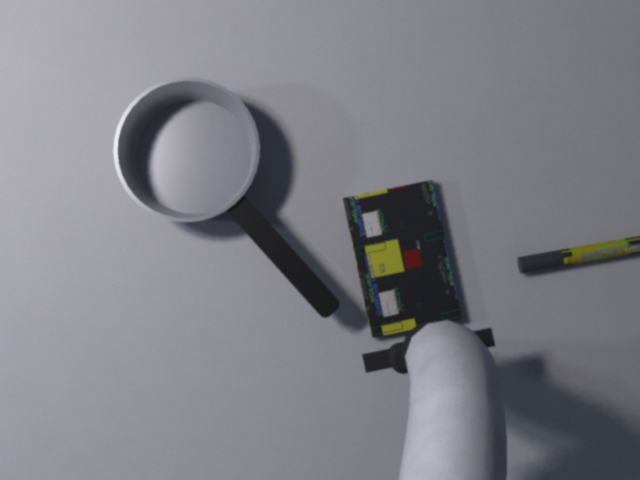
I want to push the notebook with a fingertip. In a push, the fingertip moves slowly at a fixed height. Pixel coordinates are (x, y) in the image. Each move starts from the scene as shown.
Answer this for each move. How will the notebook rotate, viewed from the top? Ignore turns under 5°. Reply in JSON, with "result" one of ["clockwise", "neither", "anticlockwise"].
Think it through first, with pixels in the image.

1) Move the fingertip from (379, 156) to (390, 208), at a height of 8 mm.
Center of mass: (401, 258)
Looking along the push, its line passes 1 mm right of the center of mass.
That leaves almost no lever to turn it.
Answer: {"result": "neither"}

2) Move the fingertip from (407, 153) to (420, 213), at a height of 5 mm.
Center of mass: (401, 258)
Looking along the push, its line passes 26 mm left of the center of mass.
Pushing on the left turns it clockwise.
Answer: {"result": "clockwise"}
